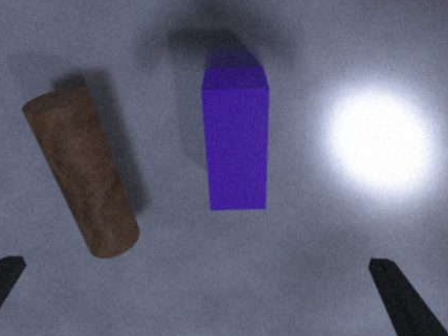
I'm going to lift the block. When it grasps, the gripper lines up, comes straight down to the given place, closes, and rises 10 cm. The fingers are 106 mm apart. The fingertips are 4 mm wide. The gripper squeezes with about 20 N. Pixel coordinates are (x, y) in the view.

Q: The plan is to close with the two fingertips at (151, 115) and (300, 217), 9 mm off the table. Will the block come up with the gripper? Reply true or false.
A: false
